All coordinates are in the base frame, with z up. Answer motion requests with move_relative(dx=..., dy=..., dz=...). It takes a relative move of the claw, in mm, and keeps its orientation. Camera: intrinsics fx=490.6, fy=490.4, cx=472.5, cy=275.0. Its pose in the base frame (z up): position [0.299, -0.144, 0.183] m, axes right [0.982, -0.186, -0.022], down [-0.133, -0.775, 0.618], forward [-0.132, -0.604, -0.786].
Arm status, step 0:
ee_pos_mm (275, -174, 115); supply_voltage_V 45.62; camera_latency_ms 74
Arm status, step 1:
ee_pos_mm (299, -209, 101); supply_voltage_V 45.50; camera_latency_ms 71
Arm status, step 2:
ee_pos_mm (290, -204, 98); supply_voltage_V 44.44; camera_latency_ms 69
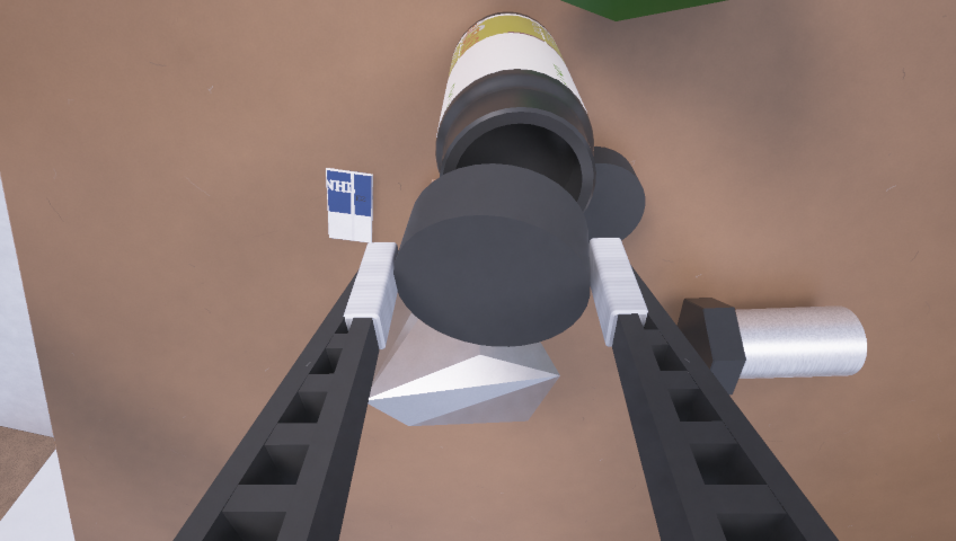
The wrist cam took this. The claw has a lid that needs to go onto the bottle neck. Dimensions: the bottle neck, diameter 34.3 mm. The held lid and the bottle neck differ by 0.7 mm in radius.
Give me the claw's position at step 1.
(299, -209, 101)
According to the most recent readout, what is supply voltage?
44.44 V
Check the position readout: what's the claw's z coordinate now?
98 mm
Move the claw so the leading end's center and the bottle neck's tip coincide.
move_relative(dx=6, dy=8, dz=-6)
